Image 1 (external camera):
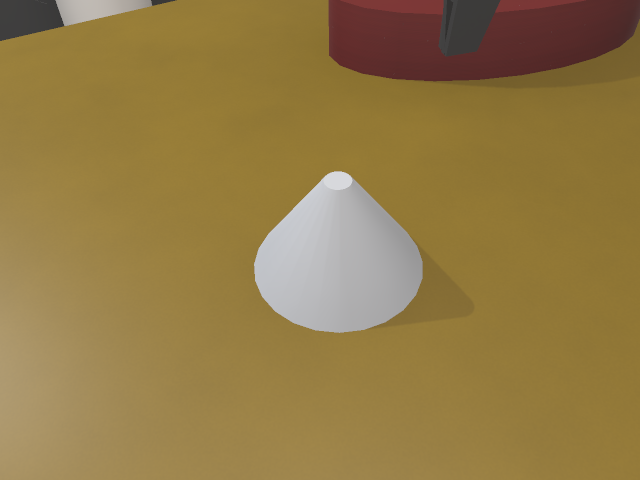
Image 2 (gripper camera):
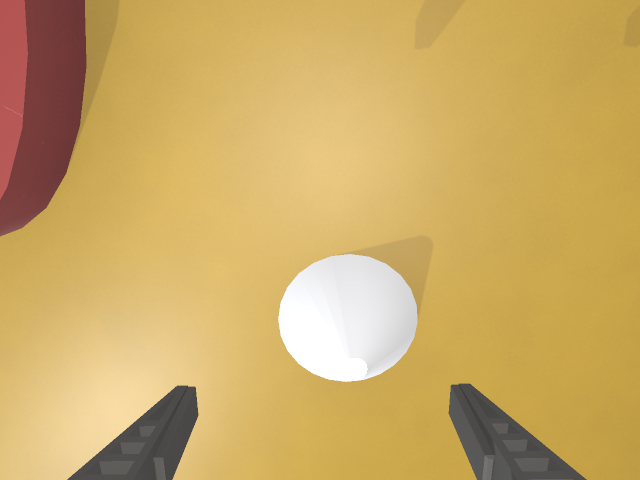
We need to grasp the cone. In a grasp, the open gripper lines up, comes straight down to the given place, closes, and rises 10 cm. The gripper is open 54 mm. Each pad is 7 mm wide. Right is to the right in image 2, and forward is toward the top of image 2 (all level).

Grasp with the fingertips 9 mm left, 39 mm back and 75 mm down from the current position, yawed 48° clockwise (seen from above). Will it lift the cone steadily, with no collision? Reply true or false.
false
